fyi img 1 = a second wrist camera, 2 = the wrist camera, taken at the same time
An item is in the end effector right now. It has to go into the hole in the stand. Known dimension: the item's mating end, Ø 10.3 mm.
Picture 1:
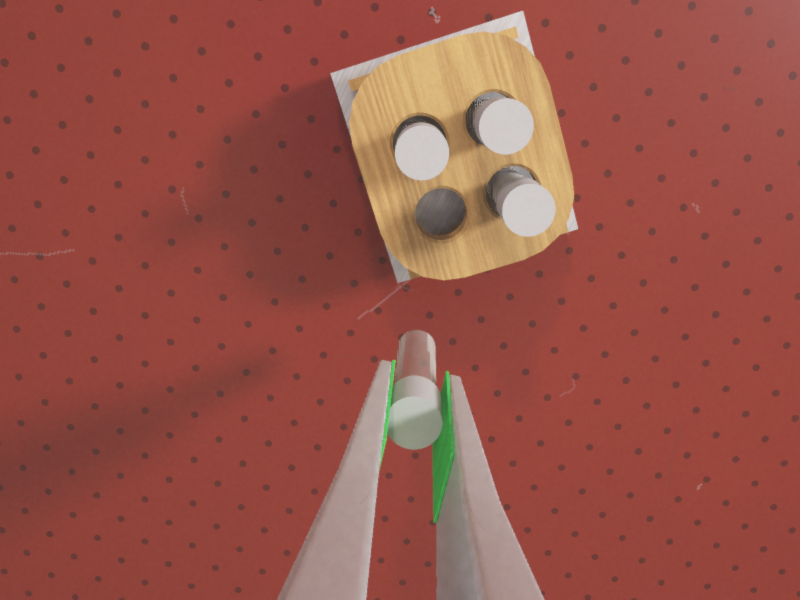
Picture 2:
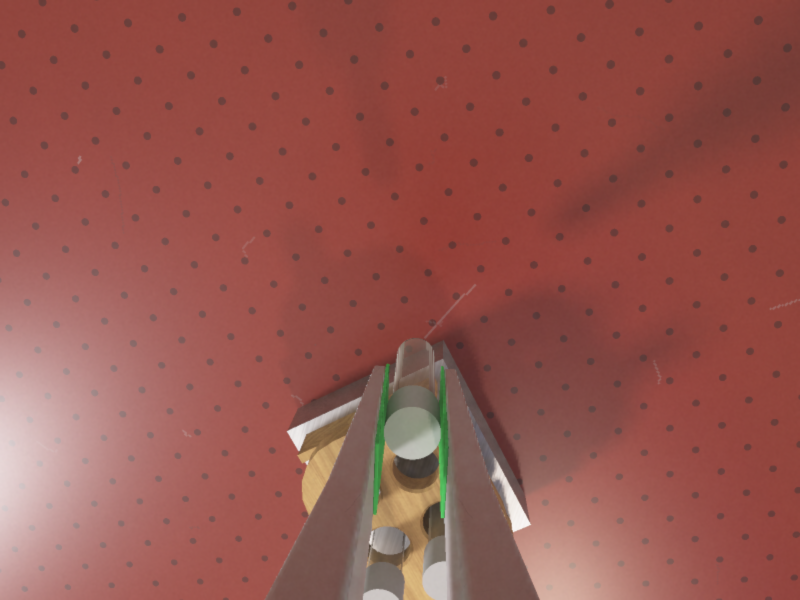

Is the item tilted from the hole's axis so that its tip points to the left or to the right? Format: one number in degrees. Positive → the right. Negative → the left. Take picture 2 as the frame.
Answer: -1.6
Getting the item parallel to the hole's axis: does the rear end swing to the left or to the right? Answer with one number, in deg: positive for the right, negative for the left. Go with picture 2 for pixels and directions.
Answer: -1.6
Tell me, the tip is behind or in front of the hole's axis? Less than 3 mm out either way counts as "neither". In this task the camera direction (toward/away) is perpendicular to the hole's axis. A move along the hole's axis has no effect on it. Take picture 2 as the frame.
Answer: in front
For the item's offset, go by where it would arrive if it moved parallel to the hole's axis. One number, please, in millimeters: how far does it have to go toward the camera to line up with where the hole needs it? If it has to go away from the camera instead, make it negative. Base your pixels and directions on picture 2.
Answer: -36.6 mm
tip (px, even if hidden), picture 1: (416, 346)
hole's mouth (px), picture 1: (441, 214)
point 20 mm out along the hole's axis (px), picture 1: (444, 228)
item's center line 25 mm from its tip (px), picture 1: (415, 378)
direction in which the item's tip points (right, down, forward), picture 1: [0.03, -0.26, 0.96]
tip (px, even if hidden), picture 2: (415, 354)
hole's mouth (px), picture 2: (415, 469)
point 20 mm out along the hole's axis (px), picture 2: (412, 504)
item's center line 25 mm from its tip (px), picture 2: (414, 387)
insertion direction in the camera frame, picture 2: [0.06, -0.26, 0.96]
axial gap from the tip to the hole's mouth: 3.1 mm
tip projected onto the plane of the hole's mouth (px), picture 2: (416, 350)
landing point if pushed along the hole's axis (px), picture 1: (416, 342)
